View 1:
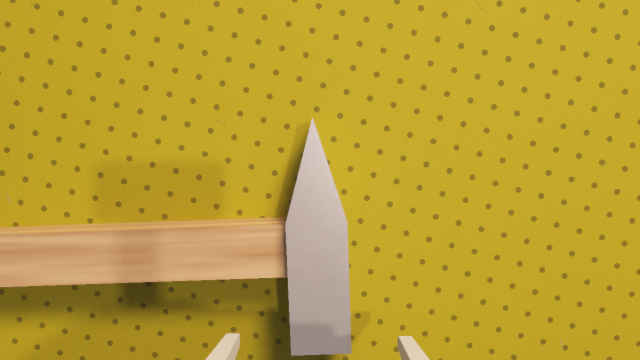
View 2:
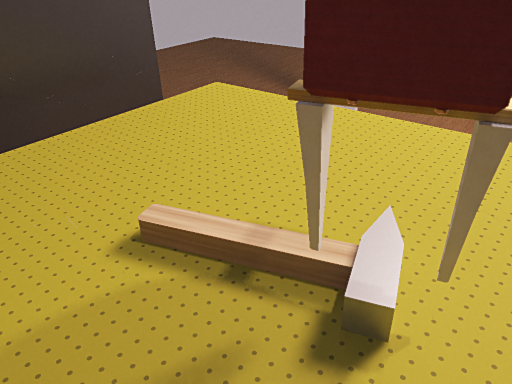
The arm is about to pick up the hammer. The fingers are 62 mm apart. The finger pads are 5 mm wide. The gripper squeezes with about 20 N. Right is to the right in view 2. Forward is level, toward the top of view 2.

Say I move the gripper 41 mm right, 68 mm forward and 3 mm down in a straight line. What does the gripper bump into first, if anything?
Nothing
